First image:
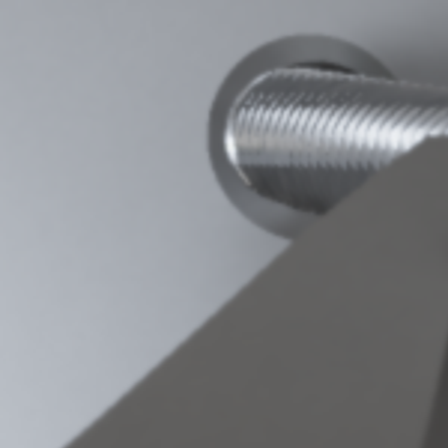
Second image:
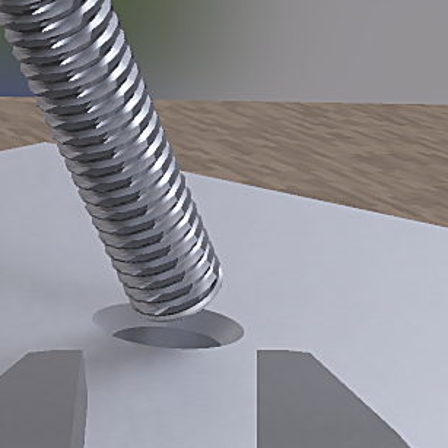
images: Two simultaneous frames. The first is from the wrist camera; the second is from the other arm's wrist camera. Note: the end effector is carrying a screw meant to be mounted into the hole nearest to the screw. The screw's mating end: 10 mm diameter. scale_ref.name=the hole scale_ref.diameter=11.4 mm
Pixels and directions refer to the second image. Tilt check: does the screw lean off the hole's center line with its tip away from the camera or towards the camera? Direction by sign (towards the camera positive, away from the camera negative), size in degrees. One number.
-24
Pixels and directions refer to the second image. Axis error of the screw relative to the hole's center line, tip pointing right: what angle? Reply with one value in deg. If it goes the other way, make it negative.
23
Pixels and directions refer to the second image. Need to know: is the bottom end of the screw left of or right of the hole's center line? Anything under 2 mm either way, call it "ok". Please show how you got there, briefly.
Tip at (178, 291), hole at (168, 324)
Gap along the axis ≈ 3.5 mm
Pushed straight in, it lands at (175, 325)
Its miss has a component of 7.4 px right
Scale that way ≈ 9.91 px/mm
Offset = 7.4 / 9.91 = 0.7 mm
=> ok
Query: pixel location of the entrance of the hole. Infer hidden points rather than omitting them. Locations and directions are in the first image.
(311, 138)
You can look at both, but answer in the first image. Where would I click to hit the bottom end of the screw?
(291, 134)
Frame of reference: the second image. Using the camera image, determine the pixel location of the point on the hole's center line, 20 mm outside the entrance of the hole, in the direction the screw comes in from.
(186, 126)
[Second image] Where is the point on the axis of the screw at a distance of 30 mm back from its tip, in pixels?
(66, 37)
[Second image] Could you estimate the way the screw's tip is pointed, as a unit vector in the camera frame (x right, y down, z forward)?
[0.30, 0.68, 0.67]
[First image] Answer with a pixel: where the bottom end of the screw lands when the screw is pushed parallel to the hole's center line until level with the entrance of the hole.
(303, 132)
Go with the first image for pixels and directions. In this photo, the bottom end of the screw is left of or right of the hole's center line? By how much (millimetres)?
Left, 0.6 mm
